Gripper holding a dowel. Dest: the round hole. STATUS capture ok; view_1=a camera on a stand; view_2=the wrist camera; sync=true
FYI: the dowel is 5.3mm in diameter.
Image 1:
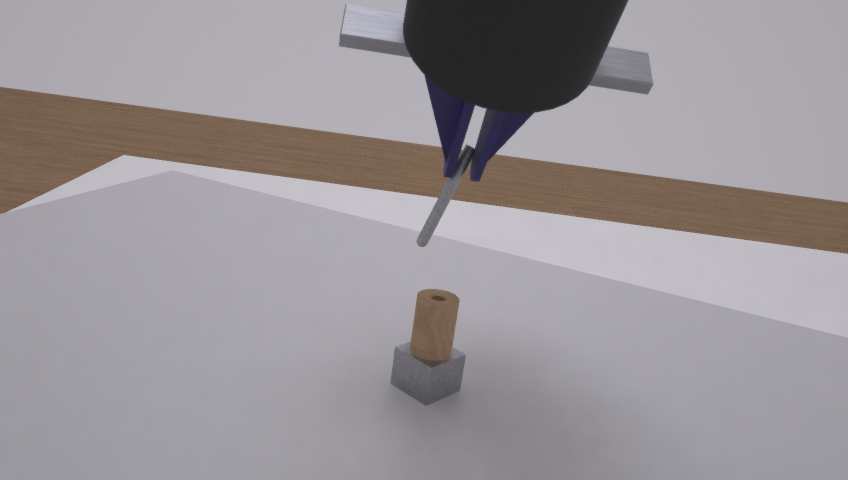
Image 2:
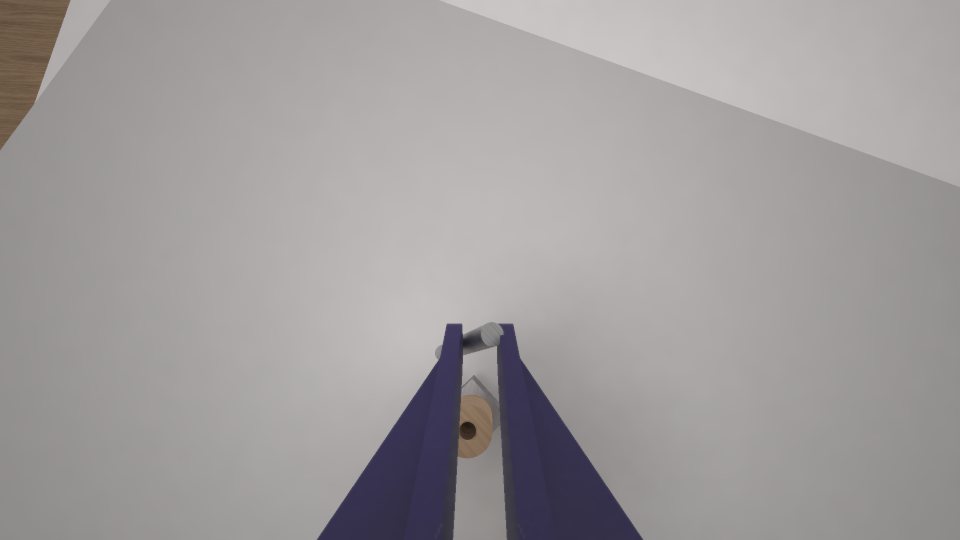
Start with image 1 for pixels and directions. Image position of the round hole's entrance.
(438, 297)
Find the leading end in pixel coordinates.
(419, 246)
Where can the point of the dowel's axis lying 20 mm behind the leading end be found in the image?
(440, 207)
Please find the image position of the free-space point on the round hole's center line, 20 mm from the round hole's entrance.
(444, 253)
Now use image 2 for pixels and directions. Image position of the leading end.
(441, 353)
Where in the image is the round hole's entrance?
(467, 431)
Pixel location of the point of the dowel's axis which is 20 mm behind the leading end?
(456, 347)
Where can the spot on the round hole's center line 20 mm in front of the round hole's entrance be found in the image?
(463, 447)
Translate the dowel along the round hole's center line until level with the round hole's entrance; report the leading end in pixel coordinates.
(445, 352)
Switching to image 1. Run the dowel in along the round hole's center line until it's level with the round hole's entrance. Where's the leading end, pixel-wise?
(416, 271)
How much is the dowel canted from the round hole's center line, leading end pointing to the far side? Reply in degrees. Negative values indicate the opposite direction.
-9.3
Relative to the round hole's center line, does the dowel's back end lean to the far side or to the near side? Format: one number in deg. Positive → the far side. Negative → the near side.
9.3
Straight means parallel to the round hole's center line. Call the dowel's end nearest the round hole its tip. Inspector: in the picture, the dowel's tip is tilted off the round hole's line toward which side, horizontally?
Left
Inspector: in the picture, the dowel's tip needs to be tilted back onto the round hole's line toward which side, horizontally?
Right
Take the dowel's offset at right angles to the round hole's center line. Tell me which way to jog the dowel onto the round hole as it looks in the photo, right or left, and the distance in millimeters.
Right, 11 millimeters
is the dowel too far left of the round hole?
yes
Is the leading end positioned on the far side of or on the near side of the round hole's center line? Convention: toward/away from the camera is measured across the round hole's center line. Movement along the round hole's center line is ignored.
far side
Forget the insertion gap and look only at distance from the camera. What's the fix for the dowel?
Move it toward the camera.
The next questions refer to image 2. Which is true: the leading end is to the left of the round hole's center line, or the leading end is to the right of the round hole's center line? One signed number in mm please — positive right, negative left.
-8
